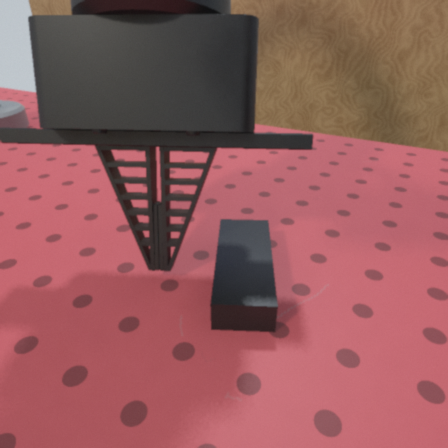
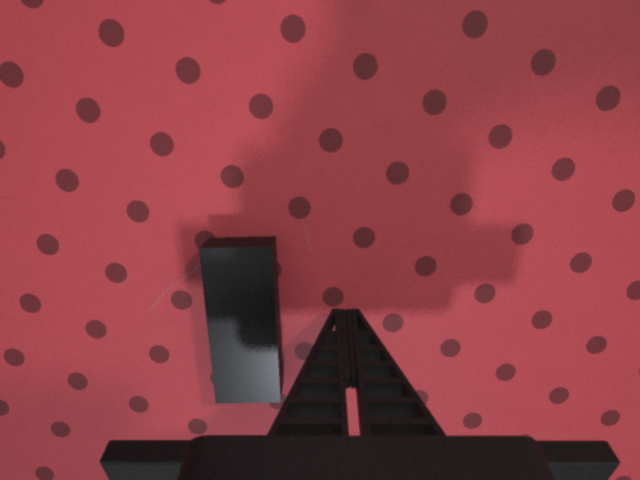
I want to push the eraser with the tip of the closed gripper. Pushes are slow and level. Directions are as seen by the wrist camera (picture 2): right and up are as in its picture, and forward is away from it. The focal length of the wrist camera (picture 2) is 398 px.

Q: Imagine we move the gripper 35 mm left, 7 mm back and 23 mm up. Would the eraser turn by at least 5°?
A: Yes

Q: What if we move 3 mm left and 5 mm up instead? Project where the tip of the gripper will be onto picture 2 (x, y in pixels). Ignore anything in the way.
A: (337, 301)

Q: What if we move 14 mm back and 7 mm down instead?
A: (347, 343)
